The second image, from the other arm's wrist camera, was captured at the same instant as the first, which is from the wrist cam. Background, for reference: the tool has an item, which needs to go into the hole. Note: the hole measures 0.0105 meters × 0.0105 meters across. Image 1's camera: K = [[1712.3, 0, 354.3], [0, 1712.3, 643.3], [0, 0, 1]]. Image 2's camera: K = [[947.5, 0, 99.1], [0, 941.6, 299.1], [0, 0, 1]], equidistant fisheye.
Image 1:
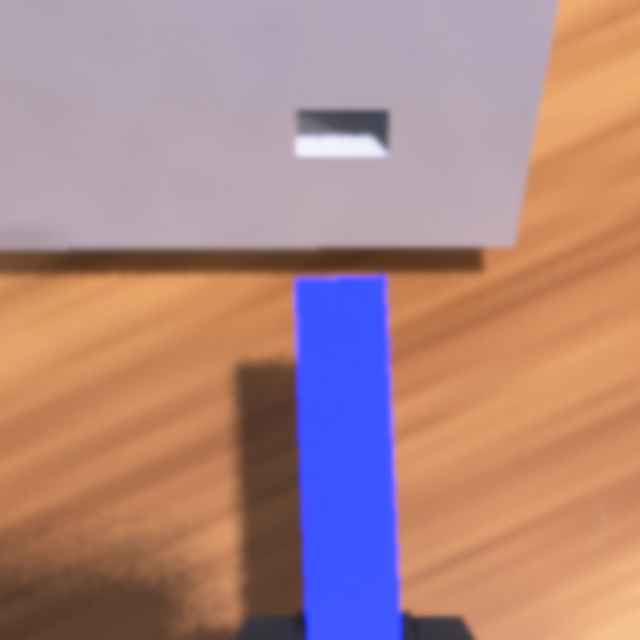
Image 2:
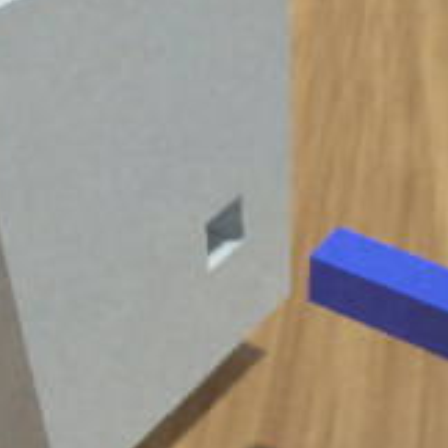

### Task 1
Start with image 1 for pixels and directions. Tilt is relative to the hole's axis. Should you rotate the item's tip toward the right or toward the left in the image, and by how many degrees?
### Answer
Toward the right, 2°
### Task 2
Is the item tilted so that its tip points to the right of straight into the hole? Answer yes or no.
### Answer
no
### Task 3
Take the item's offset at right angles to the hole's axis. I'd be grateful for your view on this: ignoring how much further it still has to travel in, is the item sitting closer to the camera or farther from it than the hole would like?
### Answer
closer
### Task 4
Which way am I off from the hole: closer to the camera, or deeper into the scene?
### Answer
Closer to the camera.
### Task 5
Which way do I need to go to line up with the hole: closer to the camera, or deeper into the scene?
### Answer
Deeper into the scene.
